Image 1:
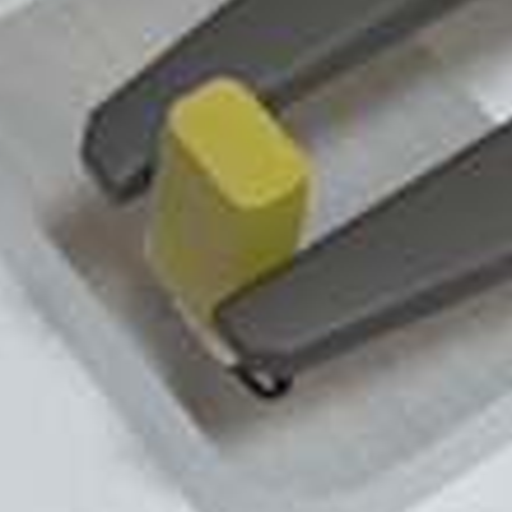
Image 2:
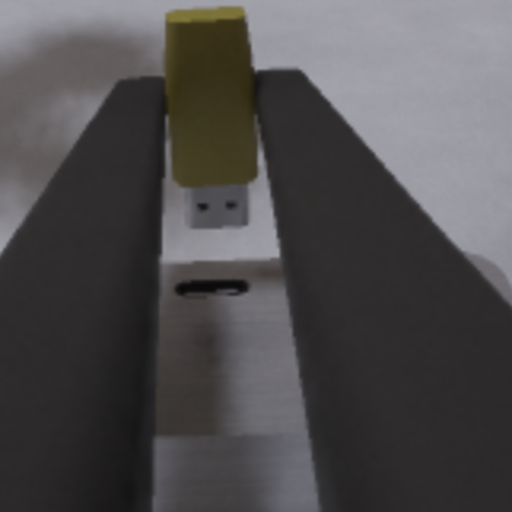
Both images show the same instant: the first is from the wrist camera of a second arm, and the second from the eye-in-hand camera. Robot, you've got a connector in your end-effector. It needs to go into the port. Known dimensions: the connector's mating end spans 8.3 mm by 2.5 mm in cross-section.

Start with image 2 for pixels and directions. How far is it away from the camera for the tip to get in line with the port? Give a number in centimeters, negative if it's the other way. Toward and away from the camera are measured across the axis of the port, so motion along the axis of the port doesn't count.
-0.38
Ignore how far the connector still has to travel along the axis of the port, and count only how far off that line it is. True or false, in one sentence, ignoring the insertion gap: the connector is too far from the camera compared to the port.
True, it is too far from the camera.
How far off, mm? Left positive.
-1.1 mm
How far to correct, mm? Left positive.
1.1 mm
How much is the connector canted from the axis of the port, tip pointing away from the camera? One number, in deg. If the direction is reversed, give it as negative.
-1
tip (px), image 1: (206, 322)
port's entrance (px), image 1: (246, 351)
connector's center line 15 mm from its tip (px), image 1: (221, 235)
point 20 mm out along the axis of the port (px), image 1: (271, 230)
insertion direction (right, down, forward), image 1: [0.00, 0.49, 0.87]
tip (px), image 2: (218, 225)
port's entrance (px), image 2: (211, 288)
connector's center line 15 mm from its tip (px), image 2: (212, 118)
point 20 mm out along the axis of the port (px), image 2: (207, 148)
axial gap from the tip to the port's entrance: 0.73 cm
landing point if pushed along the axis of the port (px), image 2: (220, 273)
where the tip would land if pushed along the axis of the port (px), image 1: (199, 364)
